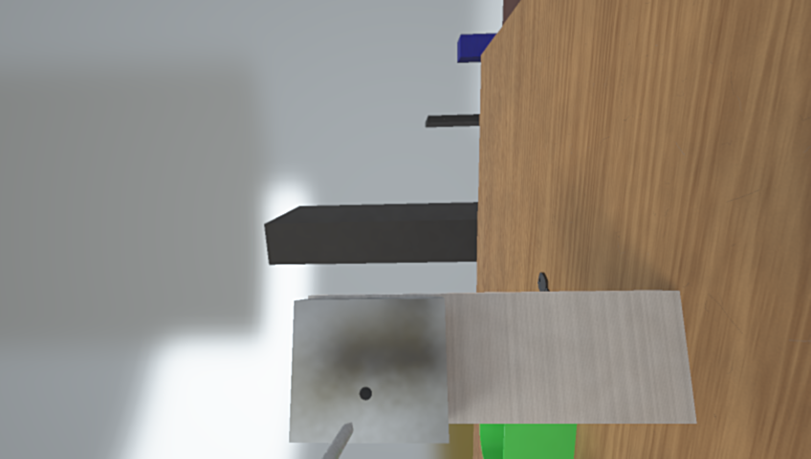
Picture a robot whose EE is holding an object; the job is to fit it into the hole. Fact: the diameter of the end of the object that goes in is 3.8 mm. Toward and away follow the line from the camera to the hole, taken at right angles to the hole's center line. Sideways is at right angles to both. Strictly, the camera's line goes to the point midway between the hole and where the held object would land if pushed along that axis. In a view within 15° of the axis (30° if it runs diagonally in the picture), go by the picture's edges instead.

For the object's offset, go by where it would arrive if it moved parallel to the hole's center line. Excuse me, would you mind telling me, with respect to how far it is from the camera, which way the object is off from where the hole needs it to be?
Too far from the camera

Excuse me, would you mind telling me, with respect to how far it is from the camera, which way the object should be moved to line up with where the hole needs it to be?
Nearer the camera

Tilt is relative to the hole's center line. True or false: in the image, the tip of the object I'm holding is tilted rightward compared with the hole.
True

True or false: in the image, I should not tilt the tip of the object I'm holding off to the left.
False
